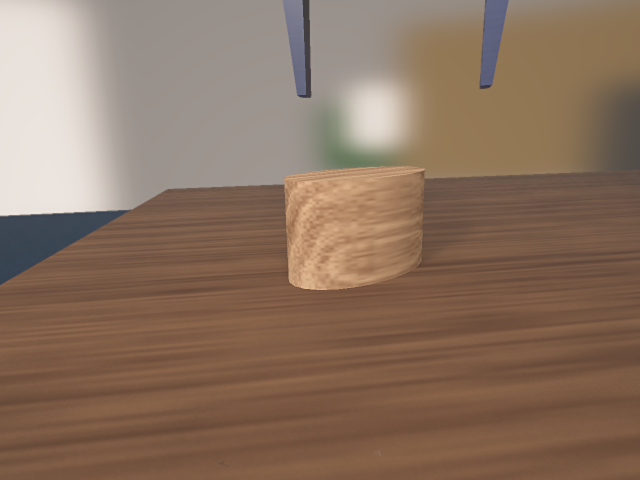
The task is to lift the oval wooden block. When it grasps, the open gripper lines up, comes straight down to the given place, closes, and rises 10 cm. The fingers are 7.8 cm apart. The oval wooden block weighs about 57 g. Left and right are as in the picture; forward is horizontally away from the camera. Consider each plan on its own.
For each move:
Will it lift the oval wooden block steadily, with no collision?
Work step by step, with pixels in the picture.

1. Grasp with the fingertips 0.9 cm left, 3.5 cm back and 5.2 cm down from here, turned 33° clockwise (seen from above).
Open fingertips: [317, 208] and [463, 235]
Their height above the table: 2.3 cm
Way in: clear.
The fingers overlap it by 1.8 cm from their tips.
Width at the pads: 4.0 cm
Once gripped, the pads press on it head-on.
Weight: about 57 g
Center of mass: [359, 220], 0.1 cm horizontally from the middle of where it's gripped
The pads can hold that.
Answer: Yes

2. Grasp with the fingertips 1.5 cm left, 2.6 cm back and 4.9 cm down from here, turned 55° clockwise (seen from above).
Open fingertips: [332, 196] and [407, 226]
Their height above the table: 2.6 cm
Way in: clear.
The fingers overlap it by 1.5 cm from their tips.
Width at the pads: 4.4 cm
Once gripped, the pads press on it about 10° from head-on.
Weight: about 57 g
Center of mass: [359, 220], 0.1 cm horizontally from the middle of where it's gripped
The pads can hold that.
Answer: Yes
